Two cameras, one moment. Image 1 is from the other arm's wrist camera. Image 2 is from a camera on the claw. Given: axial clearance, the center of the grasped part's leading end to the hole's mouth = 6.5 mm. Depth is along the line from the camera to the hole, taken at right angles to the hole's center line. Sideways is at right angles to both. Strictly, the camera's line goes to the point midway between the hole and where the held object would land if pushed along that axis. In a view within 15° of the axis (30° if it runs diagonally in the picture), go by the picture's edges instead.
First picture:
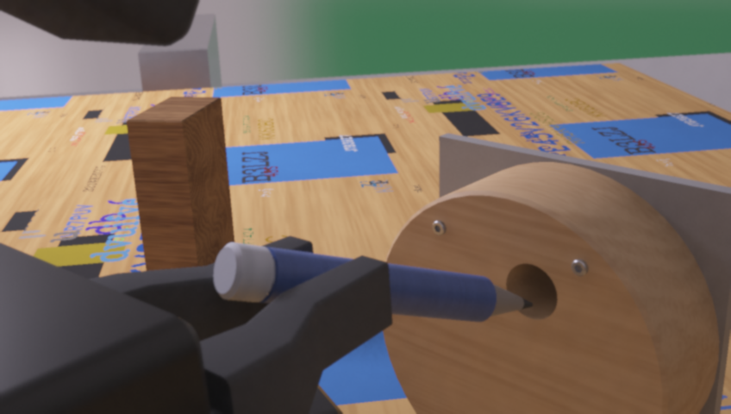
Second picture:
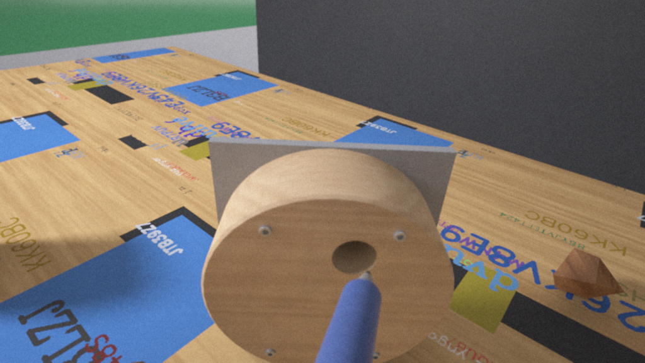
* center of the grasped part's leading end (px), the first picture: (531, 304)
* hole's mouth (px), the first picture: (531, 291)
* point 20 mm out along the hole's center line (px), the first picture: (487, 319)
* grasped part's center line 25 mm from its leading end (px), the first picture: (460, 296)
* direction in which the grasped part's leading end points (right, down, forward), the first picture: [0.80, 0.14, 0.59]
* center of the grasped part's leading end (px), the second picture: (368, 272)
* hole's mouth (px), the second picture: (354, 258)
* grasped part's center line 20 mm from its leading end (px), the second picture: (360, 300)
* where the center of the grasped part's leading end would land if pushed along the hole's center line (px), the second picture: (366, 258)
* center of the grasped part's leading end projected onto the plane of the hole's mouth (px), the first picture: (544, 296)
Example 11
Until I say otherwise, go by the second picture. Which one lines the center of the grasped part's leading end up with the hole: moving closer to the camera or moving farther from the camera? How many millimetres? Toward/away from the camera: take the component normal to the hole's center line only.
0.8 mm closer
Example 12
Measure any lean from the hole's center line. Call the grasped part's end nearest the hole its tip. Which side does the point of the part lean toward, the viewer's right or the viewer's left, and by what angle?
The viewer's right, 10°
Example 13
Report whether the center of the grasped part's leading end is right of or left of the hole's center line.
right
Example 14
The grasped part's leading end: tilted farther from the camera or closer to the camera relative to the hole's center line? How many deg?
24 degrees farther
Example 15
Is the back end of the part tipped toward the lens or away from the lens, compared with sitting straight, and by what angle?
Toward the lens, 24°
